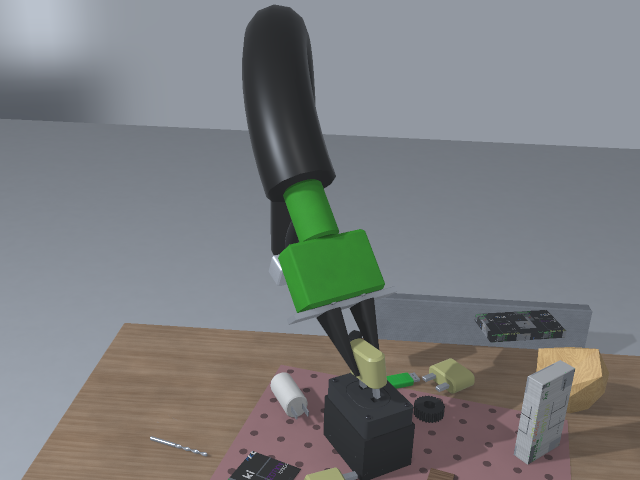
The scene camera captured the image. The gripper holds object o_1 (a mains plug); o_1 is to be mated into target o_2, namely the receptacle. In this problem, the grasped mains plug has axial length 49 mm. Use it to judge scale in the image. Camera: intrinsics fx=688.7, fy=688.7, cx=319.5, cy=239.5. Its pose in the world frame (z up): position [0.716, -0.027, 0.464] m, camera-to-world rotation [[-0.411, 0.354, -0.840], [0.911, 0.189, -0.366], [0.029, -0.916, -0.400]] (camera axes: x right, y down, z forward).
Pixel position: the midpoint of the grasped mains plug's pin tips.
(369, 391)
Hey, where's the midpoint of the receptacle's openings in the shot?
(368, 393)
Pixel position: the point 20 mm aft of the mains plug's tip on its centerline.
(368, 374)
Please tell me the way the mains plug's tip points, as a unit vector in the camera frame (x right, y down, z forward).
[0.11, 0.92, 0.39]
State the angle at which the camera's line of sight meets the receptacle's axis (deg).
54
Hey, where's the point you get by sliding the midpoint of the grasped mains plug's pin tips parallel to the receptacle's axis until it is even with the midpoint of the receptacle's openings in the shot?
(369, 393)
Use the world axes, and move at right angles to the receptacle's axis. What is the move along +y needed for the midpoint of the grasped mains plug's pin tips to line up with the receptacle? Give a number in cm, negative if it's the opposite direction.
-0.13
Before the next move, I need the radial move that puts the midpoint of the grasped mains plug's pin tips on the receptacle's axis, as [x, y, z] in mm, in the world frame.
[1.6, -1.3, 0.0]
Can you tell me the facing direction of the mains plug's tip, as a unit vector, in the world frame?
[-0.05, 0.13, -0.99]
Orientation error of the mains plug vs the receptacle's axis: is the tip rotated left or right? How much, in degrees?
8 deg right
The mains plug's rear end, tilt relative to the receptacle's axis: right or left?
Left
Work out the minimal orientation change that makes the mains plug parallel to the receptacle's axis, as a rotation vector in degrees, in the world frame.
[-7, -3, 0]
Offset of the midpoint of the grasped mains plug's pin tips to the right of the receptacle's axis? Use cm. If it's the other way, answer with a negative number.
0.18
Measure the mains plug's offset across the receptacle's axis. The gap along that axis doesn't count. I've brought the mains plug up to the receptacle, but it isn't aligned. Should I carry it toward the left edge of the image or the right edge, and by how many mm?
The left edge, 1.8 mm
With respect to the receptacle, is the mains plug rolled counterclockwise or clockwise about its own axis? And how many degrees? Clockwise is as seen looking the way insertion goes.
4 deg counterclockwise
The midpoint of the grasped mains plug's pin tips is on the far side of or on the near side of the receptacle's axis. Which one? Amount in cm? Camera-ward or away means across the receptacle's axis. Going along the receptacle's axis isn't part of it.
0.11 cm to the far side
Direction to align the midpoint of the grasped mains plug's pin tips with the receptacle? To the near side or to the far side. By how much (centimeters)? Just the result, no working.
0.11 cm to the near side
